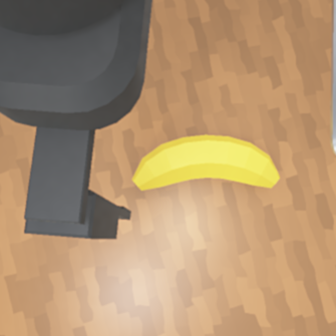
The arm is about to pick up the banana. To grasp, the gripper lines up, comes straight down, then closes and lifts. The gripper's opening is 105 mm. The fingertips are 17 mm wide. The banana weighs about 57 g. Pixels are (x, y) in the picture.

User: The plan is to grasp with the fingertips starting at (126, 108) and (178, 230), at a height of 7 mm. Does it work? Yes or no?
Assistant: Yes
